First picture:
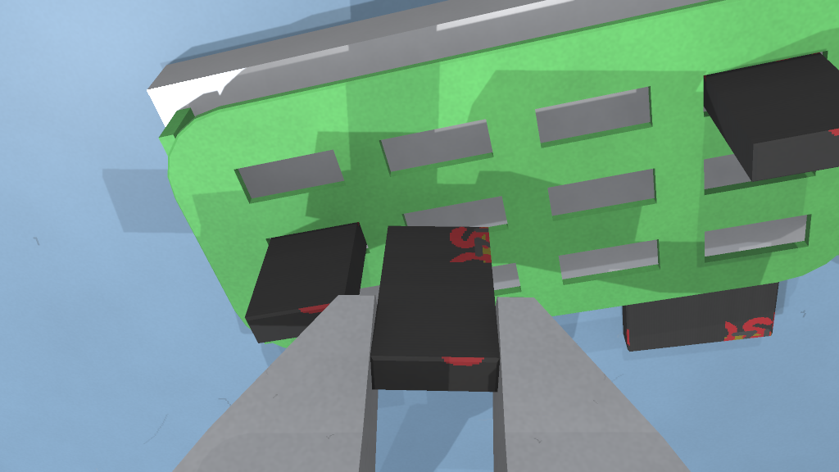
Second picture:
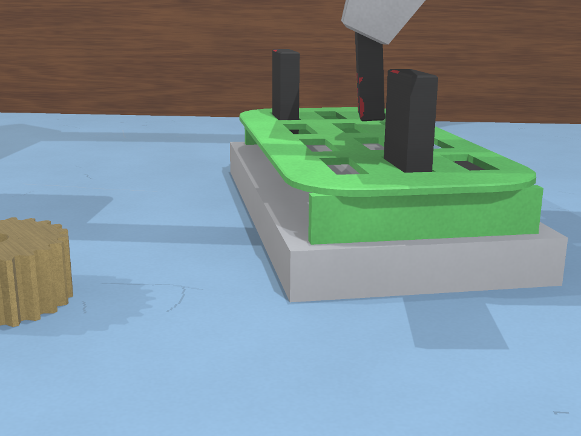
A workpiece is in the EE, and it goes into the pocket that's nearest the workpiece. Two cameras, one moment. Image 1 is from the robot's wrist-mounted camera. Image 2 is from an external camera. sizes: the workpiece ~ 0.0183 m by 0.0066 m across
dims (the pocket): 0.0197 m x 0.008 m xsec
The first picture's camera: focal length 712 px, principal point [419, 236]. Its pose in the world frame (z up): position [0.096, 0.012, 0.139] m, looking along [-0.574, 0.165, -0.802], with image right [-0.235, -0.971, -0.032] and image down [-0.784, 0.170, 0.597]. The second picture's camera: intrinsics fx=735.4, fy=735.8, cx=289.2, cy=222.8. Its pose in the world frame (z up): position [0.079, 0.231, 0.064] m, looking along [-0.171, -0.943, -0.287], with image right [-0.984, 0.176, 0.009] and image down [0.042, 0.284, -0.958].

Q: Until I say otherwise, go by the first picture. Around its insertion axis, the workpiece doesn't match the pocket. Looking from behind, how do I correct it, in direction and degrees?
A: Counter-clockwise by 13°

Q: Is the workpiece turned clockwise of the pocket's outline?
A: Yes.

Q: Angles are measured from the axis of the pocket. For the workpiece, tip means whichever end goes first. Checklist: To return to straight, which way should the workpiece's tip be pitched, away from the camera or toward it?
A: The tip should be pitched 4° toward the camera.

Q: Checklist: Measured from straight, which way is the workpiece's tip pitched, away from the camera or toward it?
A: The tip is pitched 4° away from the camera.

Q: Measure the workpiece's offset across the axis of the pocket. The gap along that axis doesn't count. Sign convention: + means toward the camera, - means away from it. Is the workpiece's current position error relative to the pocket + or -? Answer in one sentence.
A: The error is +.

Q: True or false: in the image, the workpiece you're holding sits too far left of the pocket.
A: True

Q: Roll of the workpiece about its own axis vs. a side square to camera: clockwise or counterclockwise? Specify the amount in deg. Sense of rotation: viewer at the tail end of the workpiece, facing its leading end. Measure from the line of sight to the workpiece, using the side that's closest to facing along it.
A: Counterclockwise, 1°
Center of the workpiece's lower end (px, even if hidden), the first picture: [438, 240]
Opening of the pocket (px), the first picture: [455, 221]
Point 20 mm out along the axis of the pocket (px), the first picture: [456, 288]
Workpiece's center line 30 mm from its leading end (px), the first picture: [435, 348]
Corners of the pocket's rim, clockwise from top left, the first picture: [401, 214], [501, 195], [508, 229], [411, 245]
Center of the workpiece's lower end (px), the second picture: [370, 116]
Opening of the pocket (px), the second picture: [375, 143]
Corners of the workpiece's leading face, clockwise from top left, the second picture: [359, 112], [378, 111], [383, 120], [362, 121]
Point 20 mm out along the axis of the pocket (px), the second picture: [378, 73]
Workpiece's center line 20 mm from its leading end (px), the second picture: [368, 43]
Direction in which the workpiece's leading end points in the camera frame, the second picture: [0.06, 0.96, 0.28]
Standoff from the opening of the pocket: 8.4 mm
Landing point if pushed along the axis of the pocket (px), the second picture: [369, 145]
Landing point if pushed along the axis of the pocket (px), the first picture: [438, 214]

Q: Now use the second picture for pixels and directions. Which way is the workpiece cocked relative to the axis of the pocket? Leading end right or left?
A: Right

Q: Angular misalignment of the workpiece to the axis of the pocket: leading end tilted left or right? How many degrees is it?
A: Right, 4°

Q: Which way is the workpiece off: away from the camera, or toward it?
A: toward

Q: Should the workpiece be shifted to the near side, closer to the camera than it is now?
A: No
